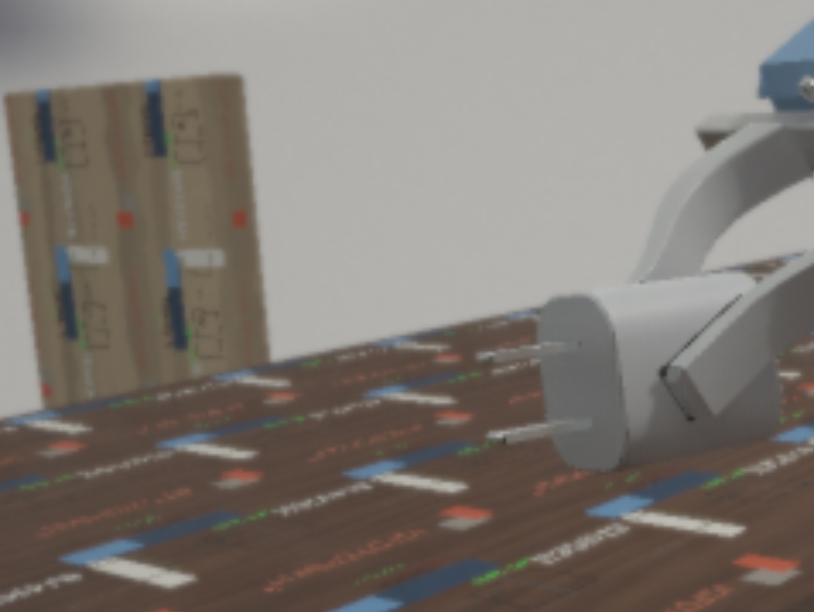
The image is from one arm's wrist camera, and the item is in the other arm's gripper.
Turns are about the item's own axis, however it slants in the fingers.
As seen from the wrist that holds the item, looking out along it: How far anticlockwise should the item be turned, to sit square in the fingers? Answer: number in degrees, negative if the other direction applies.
8.3
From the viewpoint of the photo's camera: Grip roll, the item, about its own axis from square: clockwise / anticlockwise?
Anticlockwise
